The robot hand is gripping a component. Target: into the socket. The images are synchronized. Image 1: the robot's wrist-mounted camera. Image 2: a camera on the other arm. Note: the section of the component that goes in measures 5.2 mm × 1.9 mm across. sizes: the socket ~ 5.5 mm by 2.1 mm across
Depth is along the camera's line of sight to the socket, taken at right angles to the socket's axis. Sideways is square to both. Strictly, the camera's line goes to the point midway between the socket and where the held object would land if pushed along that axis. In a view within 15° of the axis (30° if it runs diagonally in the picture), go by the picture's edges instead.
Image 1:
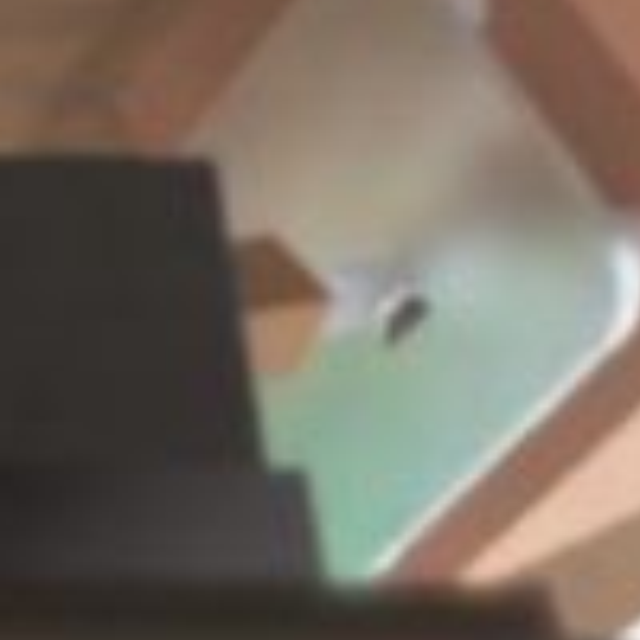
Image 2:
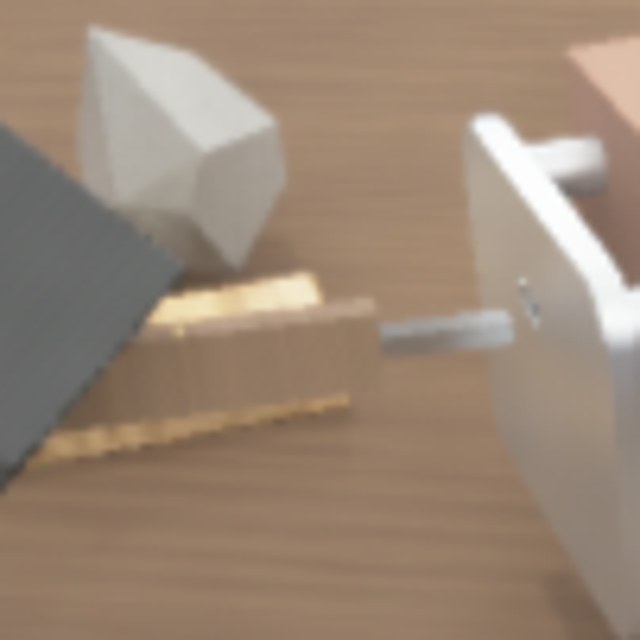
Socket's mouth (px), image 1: (400, 316)
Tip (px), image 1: (374, 287)
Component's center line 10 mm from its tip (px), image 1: (288, 303)
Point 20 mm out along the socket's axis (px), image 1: (196, 382)
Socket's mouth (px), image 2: (530, 304)
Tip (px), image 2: (509, 326)
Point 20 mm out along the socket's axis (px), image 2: (284, 353)
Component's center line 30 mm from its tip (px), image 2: (130, 374)
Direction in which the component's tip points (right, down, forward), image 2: [0.97, -0.14, 0.21]
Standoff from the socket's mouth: 1.7 mm
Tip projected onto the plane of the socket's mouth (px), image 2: (529, 322)
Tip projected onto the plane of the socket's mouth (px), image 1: (390, 282)
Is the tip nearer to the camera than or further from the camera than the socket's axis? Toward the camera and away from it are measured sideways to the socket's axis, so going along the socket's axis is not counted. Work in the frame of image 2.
Further
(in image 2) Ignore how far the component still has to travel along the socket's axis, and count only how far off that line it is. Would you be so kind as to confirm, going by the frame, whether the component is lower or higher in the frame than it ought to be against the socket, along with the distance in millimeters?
Lower, 1.5 mm
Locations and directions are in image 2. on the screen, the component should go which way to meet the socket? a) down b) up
b
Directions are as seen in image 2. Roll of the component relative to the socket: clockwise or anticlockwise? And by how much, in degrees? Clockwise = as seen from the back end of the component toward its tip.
Anticlockwise, 15°
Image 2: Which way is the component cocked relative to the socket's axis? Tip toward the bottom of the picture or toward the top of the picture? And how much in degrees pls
Down, 4°
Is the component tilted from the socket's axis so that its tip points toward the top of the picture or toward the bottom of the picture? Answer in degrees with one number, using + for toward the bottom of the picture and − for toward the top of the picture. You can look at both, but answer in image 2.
4
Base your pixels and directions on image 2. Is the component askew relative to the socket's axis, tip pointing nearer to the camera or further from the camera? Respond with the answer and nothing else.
Nearer
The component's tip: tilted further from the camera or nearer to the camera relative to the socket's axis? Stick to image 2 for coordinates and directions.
Nearer
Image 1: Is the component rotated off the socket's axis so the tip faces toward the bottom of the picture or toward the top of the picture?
Down
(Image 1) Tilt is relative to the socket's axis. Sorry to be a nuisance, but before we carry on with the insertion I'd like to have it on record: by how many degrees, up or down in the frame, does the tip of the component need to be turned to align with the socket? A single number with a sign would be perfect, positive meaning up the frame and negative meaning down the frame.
+3°
